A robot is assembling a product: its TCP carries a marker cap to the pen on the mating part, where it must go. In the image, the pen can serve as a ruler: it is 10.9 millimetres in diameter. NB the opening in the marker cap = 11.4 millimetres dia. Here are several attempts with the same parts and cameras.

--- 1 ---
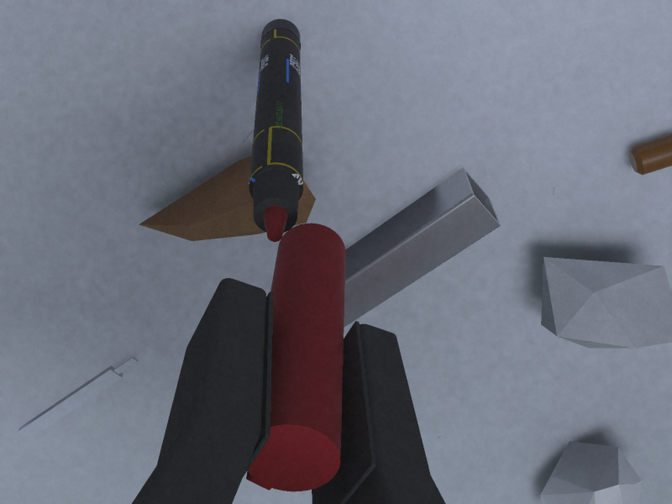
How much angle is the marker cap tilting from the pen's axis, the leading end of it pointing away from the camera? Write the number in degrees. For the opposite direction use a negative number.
+5
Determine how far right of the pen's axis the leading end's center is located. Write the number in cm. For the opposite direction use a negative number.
+0.80
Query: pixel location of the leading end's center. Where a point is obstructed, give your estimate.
(311, 251)
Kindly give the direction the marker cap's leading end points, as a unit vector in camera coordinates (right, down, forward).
[0.03, -0.54, 0.84]
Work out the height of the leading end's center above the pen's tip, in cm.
0.09

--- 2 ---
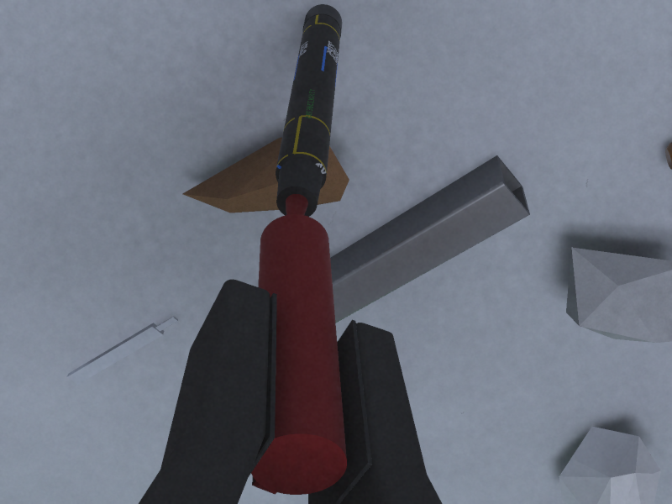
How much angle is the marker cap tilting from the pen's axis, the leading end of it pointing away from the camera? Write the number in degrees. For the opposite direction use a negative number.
+4
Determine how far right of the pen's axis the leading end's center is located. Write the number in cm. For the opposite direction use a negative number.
+0.08
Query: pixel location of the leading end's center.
(294, 242)
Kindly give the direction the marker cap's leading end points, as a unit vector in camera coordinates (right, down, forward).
[-0.06, -0.60, 0.80]
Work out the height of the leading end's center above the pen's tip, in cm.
1.18

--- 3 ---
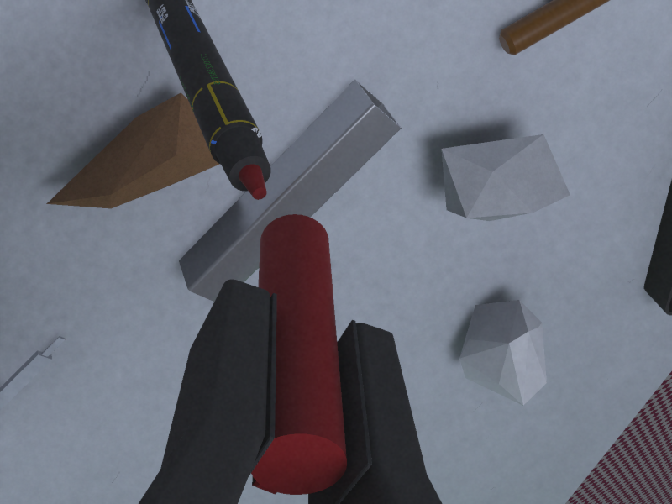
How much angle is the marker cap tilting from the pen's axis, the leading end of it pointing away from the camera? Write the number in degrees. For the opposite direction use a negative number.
+13
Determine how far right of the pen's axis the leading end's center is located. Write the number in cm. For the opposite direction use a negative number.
+0.23
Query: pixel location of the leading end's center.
(294, 242)
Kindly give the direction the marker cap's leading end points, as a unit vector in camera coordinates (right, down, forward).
[-0.06, -0.60, 0.80]
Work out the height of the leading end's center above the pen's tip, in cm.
1.23

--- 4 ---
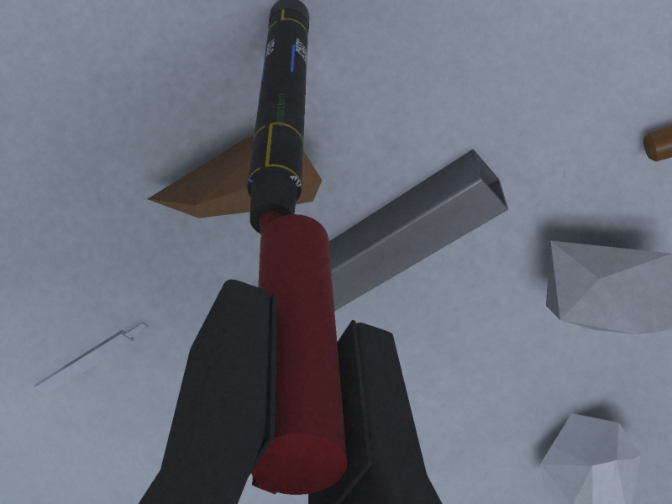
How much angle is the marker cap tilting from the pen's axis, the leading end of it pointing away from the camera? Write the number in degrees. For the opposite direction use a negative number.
+6
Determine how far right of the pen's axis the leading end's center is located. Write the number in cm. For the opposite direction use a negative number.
+0.54
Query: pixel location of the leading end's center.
(294, 242)
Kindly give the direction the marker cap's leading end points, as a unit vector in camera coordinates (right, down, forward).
[-0.06, -0.60, 0.80]
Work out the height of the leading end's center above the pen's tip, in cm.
0.09

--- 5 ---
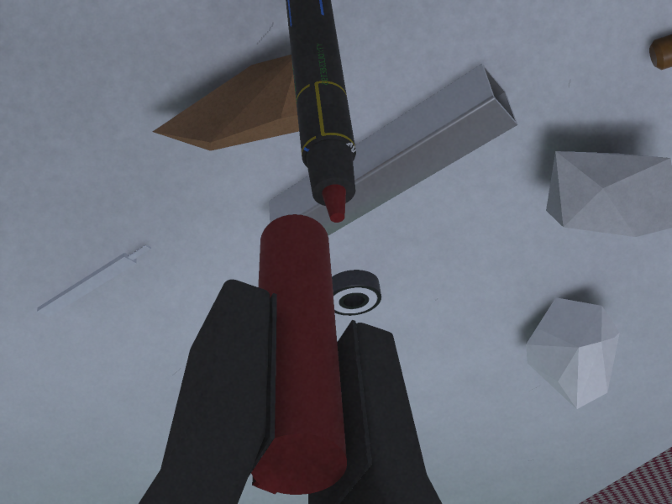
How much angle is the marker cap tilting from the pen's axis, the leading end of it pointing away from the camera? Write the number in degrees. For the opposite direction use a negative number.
+17
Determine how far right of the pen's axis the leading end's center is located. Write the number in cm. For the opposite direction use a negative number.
-0.98
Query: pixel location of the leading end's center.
(294, 242)
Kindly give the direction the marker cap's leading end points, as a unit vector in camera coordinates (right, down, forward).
[-0.06, -0.60, 0.80]
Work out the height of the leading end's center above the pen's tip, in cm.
0.50

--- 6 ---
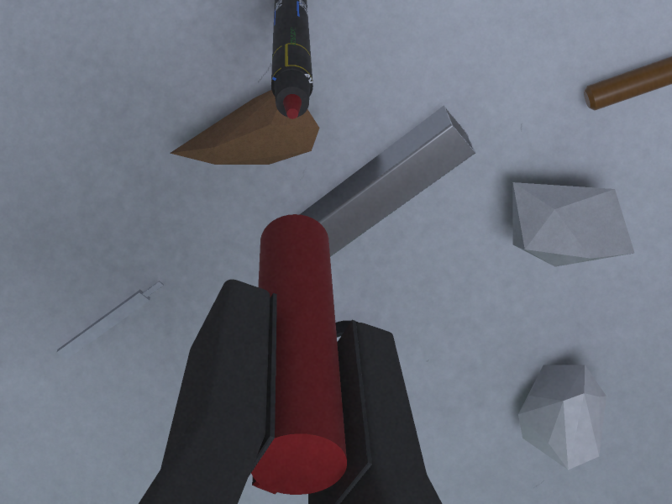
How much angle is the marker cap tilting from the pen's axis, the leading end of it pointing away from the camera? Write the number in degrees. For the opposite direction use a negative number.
0
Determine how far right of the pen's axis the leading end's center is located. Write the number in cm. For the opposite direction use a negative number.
0.00
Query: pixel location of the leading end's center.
(294, 242)
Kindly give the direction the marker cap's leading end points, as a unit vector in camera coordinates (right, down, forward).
[-0.06, -0.60, 0.80]
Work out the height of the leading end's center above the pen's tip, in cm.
6.21

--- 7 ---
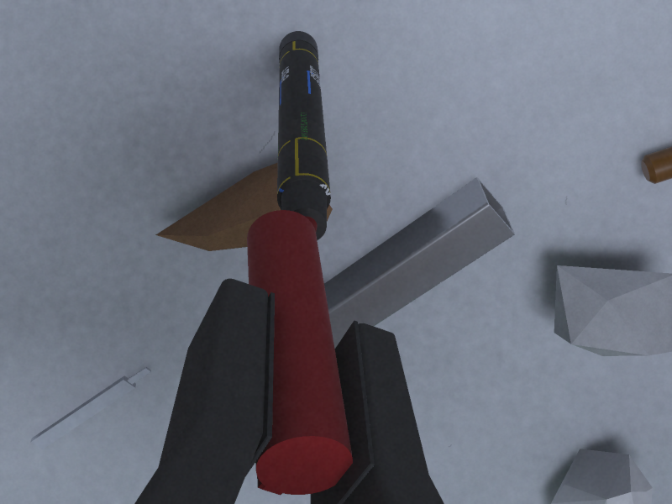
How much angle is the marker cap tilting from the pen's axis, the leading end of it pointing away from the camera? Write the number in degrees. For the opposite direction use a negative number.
-2
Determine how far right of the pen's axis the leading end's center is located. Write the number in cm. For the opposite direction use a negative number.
-0.52
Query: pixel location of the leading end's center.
(281, 237)
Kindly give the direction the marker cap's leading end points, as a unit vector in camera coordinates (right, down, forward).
[-0.12, -0.62, 0.78]
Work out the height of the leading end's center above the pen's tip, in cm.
0.07

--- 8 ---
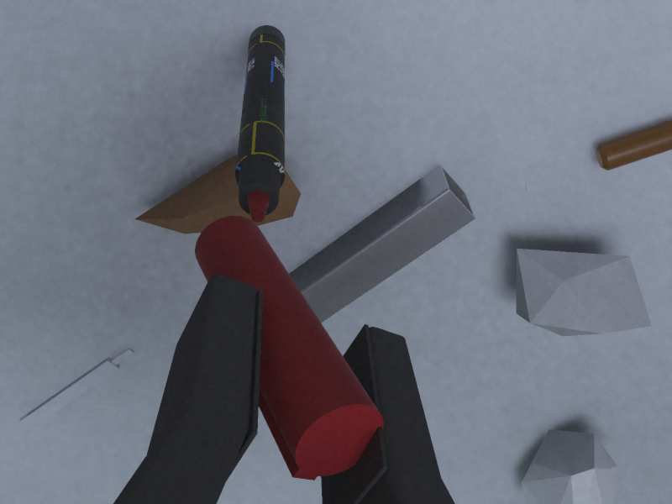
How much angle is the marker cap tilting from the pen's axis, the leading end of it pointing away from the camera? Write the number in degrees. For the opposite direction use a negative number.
+5
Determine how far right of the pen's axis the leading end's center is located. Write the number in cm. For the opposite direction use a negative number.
-0.59
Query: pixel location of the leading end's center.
(228, 245)
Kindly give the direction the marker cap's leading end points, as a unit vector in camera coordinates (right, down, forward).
[-0.41, -0.52, 0.75]
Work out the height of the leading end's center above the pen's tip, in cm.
1.94
